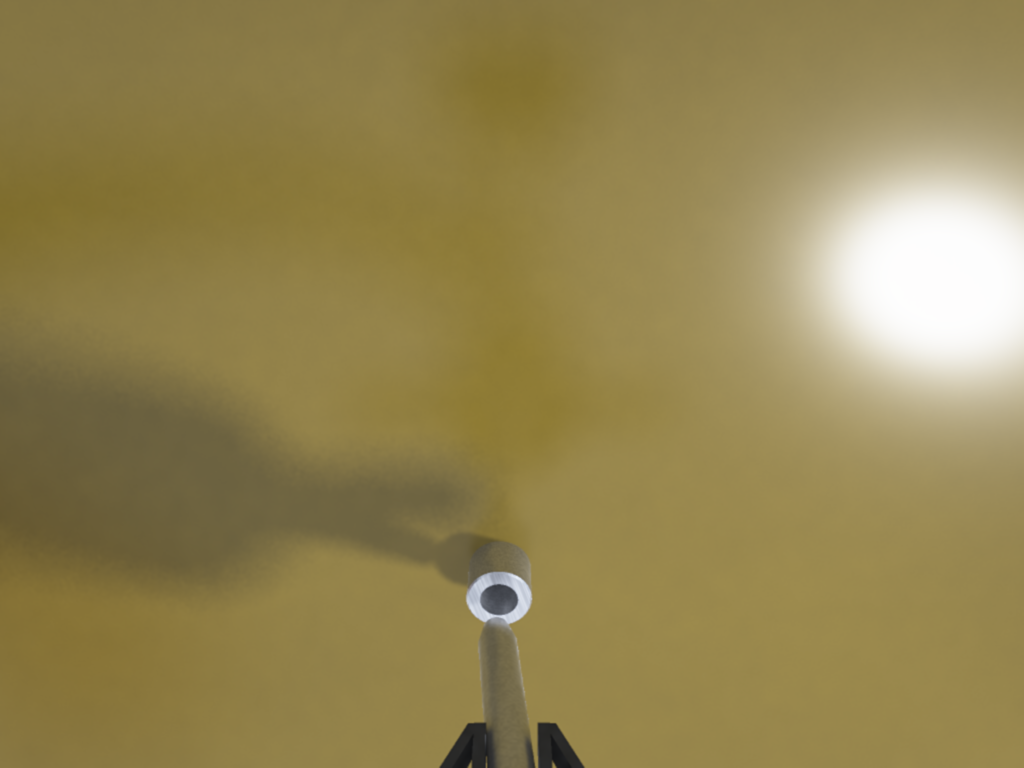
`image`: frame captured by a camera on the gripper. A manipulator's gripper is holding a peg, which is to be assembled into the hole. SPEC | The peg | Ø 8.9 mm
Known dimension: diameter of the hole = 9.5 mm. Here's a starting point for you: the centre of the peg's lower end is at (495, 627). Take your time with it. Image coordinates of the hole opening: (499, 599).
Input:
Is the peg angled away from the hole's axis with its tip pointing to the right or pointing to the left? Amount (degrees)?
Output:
5° left
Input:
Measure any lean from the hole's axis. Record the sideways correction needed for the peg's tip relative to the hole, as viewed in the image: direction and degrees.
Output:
Right, 5°
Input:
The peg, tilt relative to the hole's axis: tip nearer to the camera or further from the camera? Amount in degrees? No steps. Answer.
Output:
1° further
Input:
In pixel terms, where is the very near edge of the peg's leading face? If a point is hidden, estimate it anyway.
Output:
(496, 617)
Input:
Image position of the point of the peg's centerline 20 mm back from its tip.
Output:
(503, 693)
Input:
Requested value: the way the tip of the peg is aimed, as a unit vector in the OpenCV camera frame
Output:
[-0.10, -0.36, 0.93]
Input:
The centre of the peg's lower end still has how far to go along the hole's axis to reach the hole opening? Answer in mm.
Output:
9.5 mm
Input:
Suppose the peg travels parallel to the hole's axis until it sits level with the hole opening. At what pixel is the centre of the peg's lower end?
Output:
(496, 600)
